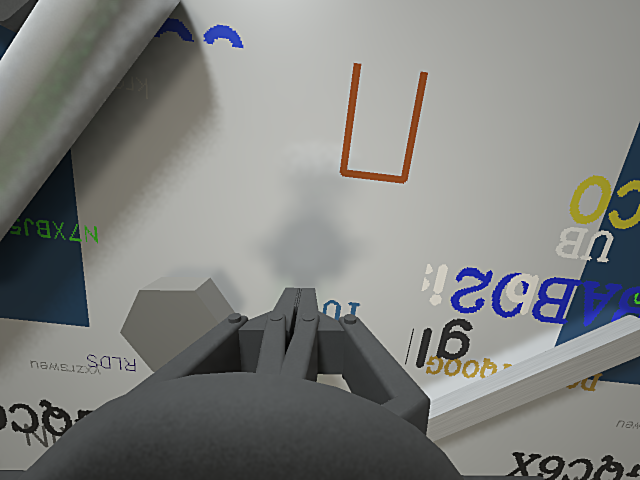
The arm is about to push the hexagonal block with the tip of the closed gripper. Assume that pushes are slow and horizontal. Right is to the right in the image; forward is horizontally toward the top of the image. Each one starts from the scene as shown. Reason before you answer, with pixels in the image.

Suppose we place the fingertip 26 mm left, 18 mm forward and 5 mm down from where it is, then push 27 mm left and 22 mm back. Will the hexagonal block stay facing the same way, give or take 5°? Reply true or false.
Center of mass: [182, 323]
Path: [248, 266] to [199, 307]
Looking along the push, its line passes 1 mm right of the center of mass.
That leaves almost no lever to turn it.
Answer: true

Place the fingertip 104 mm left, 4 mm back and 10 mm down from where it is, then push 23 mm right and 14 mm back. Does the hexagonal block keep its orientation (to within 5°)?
Center of mass: [182, 323]
Path: [110, 301] to [156, 324]
Looking along the push, its line passes 11 mm right of the center of mass.
Pushing on the right turns it counterclockwise.
Answer: No

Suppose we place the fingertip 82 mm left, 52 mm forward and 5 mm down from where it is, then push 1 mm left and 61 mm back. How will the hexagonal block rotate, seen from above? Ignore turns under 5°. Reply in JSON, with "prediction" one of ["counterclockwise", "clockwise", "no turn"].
Center of mass: [182, 323]
Path: [126, 199] to [145, 316]
Looking along the push, its line passes 18 mm right of the center of mass.
Pushing on the right turns it counterclockwise.
Answer: {"prediction": "counterclockwise"}

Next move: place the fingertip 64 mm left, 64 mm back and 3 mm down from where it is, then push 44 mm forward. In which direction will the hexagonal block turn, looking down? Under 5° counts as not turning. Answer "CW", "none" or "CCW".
Center of mass: [182, 323]
Path: [190, 403] to [181, 335]
Looking along the push, its line passes 1 mm right of the center of mass.
That leaves almost no lever to turn it.
Answer: none
